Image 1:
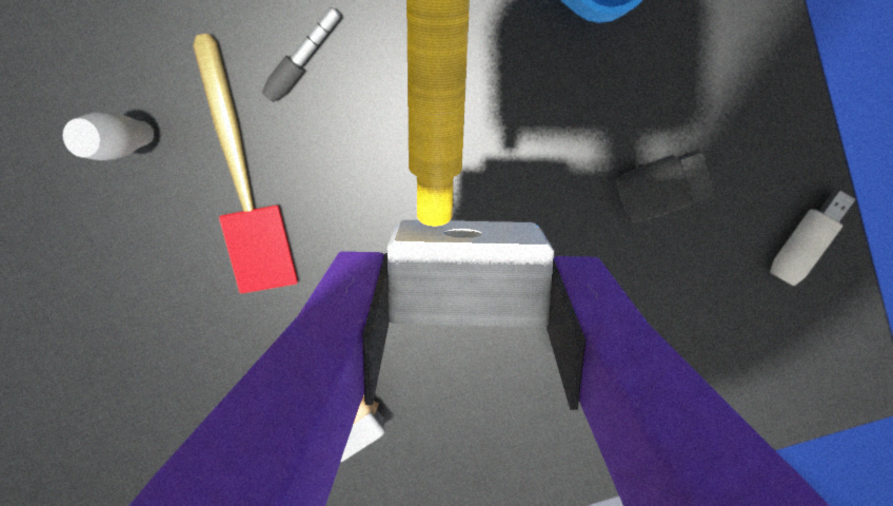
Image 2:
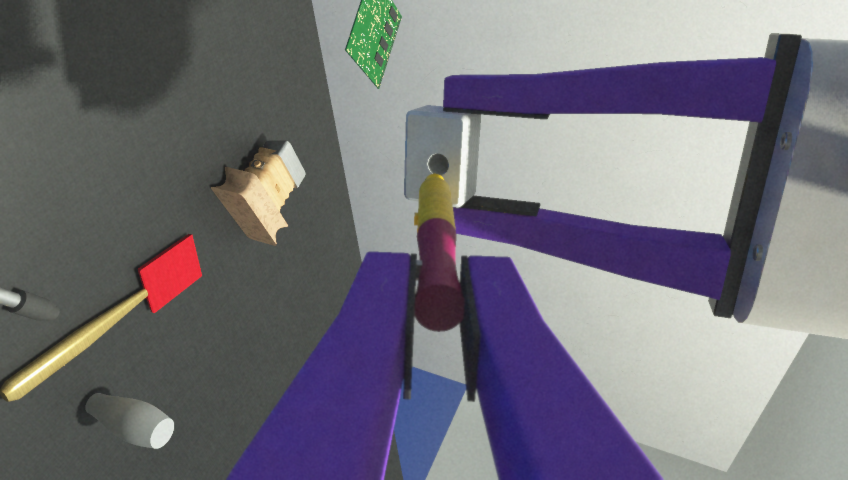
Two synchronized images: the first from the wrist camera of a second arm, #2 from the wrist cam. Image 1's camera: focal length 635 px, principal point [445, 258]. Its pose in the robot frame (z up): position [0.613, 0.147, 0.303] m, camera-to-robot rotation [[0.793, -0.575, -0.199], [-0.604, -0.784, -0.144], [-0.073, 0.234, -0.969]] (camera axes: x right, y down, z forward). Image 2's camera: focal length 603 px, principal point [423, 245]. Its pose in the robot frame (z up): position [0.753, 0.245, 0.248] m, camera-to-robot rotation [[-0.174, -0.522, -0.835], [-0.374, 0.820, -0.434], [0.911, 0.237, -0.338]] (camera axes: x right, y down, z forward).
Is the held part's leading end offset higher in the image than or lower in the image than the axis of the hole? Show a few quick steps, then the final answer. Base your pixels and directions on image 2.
Tip at [434, 183], hole at [438, 164]
Gap along the axis ≈ 3.3 mm
Pushed straight in, it lands at [437, 181]
Its miss has a component of 16.6 px down in the image
Scale that way ≈ 2.85 px/mm
Offset = 16.6 / 2.85 = 5.8 mm
So: lower
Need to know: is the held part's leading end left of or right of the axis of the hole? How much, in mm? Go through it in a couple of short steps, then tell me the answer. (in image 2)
Tip at [434, 183], hole at [438, 164]
Gap along the axis ≈ 3.3 mm
Pushed straight in, it lands at [437, 181]
Its miss has a component of 0.2 px left
Scale that way ≈ 2.74 px/mm
Offset = 0.2 / 2.74 = 0.1 mm
So: left, 0.1 mm
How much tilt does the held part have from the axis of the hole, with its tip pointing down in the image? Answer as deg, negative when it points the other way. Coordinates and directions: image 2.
0
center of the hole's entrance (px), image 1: [463, 233]
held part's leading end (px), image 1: [434, 216]
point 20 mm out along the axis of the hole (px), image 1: [466, 132]
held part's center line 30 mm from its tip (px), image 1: [436, 69]
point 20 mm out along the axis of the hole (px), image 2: [415, 177]
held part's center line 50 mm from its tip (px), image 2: [436, 232]
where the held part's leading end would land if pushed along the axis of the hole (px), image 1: [434, 232]
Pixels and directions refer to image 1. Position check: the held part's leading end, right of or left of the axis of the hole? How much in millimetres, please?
left, 5.8 mm
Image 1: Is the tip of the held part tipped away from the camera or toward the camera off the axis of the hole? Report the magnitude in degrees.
away, 21 degrees
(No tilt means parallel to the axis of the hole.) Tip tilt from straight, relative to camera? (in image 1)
21° away from the camera.
